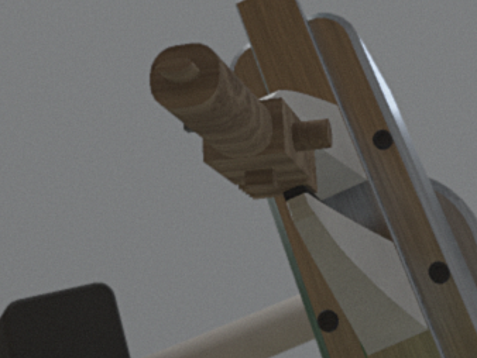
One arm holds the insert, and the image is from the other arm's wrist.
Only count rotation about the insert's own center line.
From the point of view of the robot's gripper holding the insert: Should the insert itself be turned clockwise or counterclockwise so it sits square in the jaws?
clockwise
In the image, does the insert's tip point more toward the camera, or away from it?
toward
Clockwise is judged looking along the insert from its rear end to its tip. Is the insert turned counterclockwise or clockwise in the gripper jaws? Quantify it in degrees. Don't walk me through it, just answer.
counterclockwise, 16.9°
